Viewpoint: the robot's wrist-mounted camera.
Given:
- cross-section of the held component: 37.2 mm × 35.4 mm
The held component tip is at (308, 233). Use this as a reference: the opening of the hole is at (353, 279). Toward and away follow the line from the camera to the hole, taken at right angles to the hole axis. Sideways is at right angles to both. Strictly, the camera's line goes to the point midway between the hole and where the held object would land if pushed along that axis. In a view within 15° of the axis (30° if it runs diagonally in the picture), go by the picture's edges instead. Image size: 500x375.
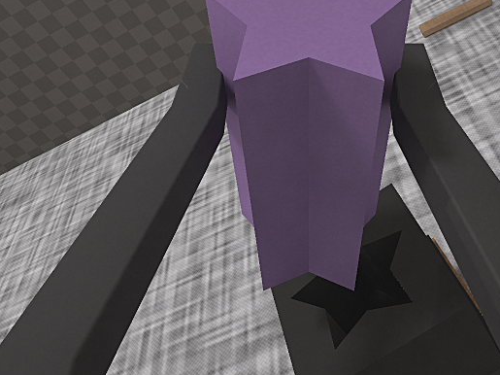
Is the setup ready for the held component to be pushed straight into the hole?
Not yet. Swing the held component's top 17° to the left and 24° further from the camera, pivoting on its leading end. Turn it 20° anticlockwise, as seen from its top. Move the held component 2.1 mm to the right and 2.3 mm nearer to the camera. Then guide it straight in.
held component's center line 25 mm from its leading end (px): (308, 183)
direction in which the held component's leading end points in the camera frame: [0.00, 0.67, 0.74]
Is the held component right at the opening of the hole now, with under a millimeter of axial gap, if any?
no
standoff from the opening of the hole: 22.6 mm
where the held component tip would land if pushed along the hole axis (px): (343, 279)
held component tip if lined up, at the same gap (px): (318, 233)
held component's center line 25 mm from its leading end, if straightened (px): (263, 174)
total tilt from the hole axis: 29°
